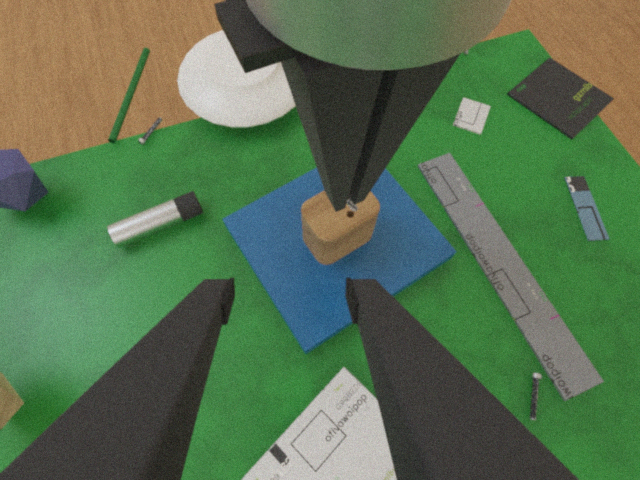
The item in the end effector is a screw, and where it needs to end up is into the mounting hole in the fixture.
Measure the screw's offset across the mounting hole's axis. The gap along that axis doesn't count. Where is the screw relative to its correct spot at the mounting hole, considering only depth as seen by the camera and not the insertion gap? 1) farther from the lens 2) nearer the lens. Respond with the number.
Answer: 1

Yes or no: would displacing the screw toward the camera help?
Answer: Yes

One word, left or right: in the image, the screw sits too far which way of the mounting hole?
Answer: right

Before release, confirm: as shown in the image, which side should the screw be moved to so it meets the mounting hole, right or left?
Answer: Left

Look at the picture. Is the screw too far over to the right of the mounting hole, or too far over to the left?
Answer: right

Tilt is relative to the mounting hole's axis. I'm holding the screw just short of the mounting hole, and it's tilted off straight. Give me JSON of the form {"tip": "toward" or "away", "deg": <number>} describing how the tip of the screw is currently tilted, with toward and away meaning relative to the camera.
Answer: {"tip": "away", "deg": 17}

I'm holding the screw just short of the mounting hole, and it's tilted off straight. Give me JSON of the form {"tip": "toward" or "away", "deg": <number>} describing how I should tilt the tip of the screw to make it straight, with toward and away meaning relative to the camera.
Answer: {"tip": "toward", "deg": 17}

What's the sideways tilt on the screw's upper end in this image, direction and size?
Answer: Left, 13°

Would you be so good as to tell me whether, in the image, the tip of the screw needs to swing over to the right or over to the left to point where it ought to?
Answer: It needs to swing 13° over to the left.

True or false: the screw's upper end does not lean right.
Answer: true
